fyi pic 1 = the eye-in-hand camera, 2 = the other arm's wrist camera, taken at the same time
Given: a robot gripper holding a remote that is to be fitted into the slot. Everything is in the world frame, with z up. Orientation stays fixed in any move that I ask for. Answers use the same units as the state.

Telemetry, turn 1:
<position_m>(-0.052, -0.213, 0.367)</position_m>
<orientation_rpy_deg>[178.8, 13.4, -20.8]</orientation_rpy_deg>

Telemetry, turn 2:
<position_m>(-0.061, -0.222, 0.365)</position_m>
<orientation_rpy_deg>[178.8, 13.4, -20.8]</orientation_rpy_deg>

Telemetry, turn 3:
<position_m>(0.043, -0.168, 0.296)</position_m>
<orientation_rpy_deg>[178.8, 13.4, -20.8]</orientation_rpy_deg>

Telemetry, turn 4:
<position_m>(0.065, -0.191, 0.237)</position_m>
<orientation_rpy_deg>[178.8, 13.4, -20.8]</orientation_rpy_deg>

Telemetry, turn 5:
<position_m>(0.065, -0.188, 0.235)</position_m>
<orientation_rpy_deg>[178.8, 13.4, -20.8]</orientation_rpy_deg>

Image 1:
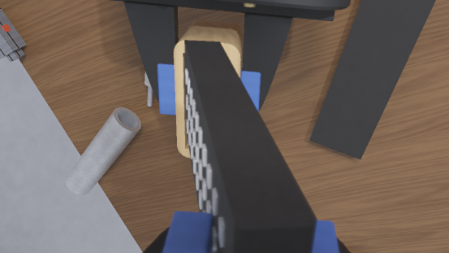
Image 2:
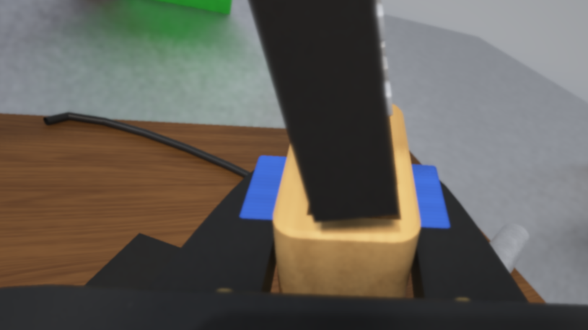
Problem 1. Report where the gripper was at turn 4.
(0.065, -0.191, 0.237)
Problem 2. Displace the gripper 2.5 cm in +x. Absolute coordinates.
(0.090, -0.188, 0.235)
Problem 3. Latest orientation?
[178.8, 13.4, -20.8]
